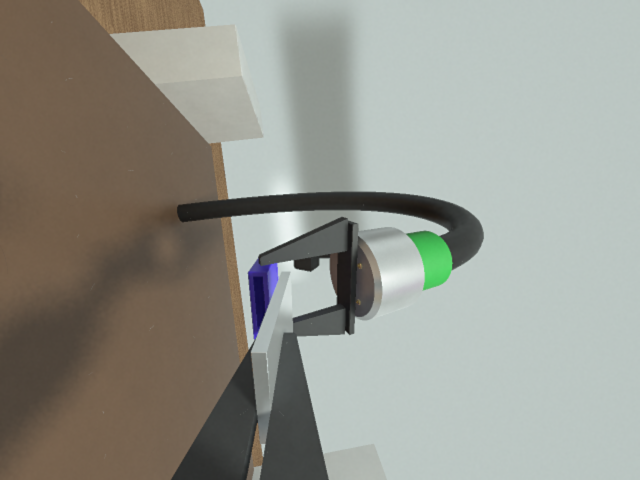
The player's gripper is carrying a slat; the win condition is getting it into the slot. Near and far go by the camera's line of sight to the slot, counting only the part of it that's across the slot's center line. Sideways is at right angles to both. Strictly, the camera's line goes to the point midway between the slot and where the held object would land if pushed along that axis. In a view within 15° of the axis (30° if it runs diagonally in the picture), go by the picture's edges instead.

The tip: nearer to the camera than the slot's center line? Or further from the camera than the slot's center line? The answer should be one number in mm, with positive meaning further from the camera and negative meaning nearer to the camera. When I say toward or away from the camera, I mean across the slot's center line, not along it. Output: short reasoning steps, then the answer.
Tip at x=287, y=302, slot at x=260, y=307
Gap along the axis ≈ 6.0 mm
Pushed straight in, it lands at x=288, y=298
Its miss has a component of 17.5 px nearer to the camera
Scale that way ≈ 1.23 px/mm
Offset = 17.5 / 1.23 = 14.2 mm
So: -14.2
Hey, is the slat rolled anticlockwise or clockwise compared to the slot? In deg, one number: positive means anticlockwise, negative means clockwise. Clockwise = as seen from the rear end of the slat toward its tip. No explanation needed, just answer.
0
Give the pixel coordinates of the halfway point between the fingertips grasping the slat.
x=278, y=335
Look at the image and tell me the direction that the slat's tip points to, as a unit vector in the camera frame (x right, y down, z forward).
[0.01, -0.29, 0.96]
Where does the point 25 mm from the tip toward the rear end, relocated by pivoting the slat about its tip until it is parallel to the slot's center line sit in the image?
x=281, y=324
